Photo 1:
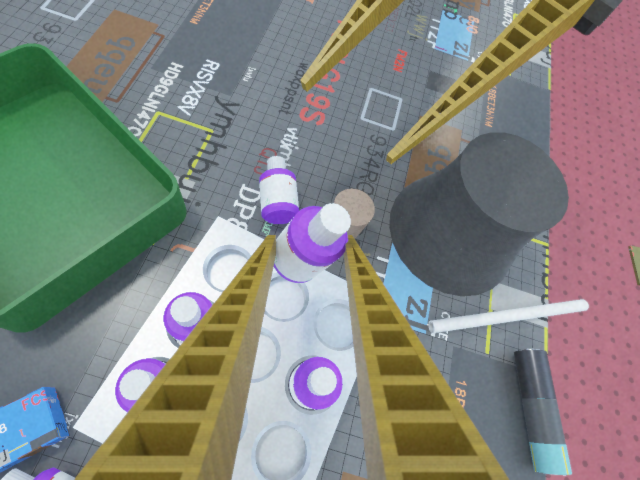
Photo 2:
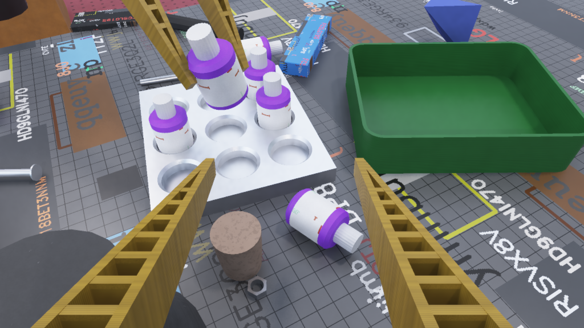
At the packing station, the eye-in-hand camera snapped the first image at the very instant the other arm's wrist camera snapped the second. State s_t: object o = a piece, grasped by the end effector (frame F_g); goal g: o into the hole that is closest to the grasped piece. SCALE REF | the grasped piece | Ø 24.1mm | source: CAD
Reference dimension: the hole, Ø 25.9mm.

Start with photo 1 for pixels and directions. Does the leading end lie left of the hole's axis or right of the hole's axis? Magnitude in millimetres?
0 mm
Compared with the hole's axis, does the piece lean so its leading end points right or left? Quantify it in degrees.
Left, 13.2°
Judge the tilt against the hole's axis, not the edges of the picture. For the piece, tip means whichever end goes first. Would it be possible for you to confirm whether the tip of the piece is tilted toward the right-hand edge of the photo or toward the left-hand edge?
It is tilted toward the left-hand edge.
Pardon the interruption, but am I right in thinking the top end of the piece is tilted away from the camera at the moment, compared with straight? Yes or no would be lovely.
Yes
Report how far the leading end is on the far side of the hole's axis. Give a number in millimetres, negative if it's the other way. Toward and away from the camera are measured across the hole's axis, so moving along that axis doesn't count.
+3
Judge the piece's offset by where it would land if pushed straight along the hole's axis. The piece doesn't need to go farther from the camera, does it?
No, it doesn't.
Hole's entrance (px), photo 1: [283, 296]
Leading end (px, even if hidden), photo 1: [295, 258]
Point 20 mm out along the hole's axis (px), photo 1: [286, 286]
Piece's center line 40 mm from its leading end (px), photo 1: [332, 221]
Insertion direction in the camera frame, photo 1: [-0.16, 0.39, 0.90]
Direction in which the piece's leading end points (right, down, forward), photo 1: [-0.40, 0.38, 0.83]
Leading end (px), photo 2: [227, 95]
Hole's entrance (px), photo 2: [237, 162]
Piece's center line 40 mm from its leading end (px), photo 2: [200, 36]
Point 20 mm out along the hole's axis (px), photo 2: [233, 139]
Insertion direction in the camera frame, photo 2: [0.01, 0.69, 0.72]
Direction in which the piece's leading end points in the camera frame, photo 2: [0.17, 0.54, 0.82]
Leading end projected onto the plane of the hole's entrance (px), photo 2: [239, 165]
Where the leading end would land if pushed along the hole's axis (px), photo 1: [285, 291]
